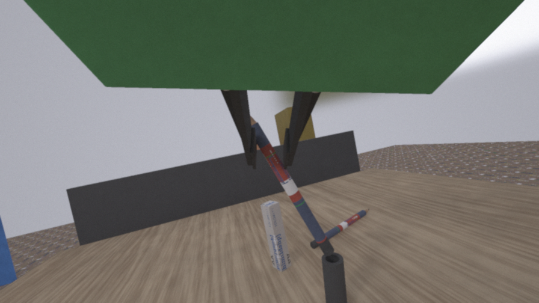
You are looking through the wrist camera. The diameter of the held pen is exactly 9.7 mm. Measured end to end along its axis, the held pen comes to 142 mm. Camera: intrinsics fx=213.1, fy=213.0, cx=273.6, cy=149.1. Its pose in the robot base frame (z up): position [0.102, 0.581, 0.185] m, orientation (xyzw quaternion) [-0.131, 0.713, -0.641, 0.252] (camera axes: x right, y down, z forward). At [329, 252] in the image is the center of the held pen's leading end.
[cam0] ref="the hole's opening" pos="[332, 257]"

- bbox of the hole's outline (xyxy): [325, 254, 339, 262]
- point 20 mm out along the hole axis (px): [330, 235]
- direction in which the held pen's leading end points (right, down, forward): [0.51, 0.85, 0.10]
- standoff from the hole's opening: 5 mm
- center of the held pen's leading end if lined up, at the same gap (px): [331, 252]
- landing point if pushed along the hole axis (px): [330, 258]
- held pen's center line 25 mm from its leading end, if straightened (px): [326, 224]
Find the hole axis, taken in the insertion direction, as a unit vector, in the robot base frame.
[0.09, 0.00, -1.00]
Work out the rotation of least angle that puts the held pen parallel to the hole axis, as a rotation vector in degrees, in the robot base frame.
[13, -20, 1]
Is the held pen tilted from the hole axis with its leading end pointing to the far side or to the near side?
far side
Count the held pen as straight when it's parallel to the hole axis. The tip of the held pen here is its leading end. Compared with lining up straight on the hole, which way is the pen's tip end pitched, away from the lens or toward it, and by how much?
Away from the lens, 6°
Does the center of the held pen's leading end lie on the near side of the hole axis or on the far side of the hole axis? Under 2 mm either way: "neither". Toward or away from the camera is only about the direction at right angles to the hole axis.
neither
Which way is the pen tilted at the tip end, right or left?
Right
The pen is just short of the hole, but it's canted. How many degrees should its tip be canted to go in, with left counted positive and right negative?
+23°
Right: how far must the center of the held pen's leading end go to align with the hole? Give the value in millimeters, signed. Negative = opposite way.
2
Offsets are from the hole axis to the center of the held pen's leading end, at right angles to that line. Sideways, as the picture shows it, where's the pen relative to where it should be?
Too far left
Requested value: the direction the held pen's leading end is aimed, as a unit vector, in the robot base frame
[-0.26, -0.23, -0.94]
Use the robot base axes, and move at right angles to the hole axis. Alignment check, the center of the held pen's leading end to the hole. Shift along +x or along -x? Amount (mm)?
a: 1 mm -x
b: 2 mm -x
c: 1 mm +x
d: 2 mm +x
b
